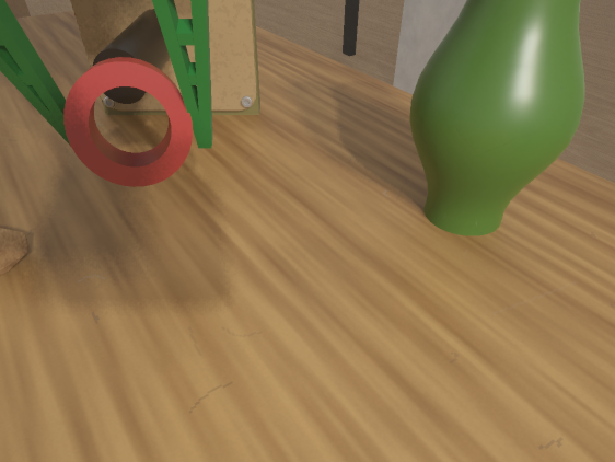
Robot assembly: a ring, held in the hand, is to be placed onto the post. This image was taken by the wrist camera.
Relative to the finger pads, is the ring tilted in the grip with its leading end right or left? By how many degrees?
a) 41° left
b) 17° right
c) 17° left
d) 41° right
c
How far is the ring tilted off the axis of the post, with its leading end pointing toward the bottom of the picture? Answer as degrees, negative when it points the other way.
+12
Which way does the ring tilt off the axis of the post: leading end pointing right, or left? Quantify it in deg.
left, 17°
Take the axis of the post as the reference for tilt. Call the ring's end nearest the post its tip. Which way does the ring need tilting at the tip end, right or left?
Right
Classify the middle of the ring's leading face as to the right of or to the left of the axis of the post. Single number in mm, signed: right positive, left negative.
+18
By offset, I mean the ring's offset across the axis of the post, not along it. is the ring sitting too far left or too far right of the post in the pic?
too far right
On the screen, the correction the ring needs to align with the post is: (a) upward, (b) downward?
(b) downward
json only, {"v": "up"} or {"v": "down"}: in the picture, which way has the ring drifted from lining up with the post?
{"v": "up"}
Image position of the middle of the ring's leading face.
(132, 117)
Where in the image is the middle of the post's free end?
(120, 77)
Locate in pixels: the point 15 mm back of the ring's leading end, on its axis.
(131, 126)
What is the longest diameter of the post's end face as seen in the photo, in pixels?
62 px
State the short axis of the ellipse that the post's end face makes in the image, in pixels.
47 px
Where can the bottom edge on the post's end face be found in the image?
(127, 104)
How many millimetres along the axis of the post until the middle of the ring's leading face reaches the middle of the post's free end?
46 mm
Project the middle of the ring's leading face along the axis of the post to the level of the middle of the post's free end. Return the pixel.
(164, 68)
